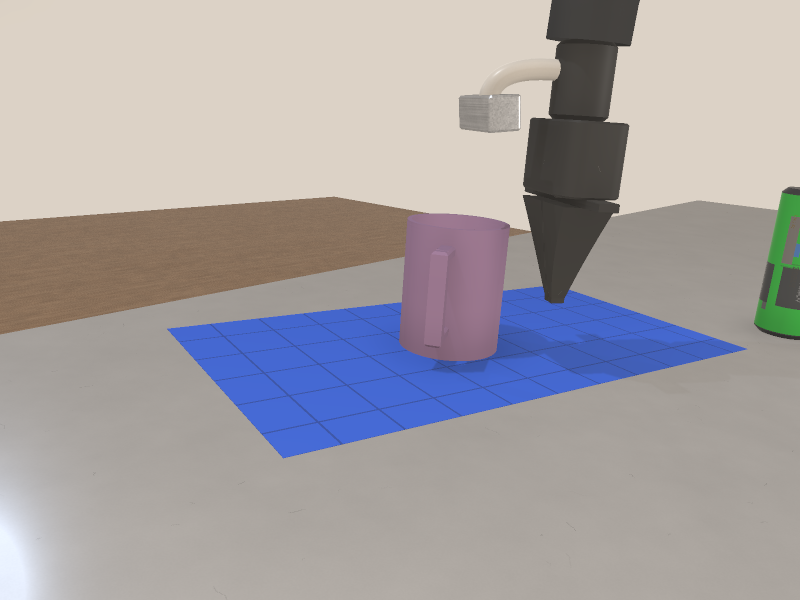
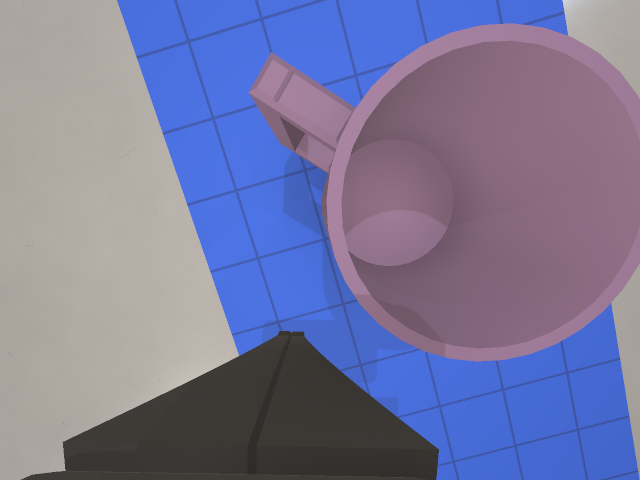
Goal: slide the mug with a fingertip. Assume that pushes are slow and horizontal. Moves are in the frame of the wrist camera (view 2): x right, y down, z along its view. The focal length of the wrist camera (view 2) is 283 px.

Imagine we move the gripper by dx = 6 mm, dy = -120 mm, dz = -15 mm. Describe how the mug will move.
It slides, and turns clockwise by about 30° (seen from above).

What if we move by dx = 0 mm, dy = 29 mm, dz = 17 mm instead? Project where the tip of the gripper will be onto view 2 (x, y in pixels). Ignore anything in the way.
(295, 389)

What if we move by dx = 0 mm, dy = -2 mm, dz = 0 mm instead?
(291, 337)

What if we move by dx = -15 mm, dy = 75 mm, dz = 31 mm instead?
(269, 458)
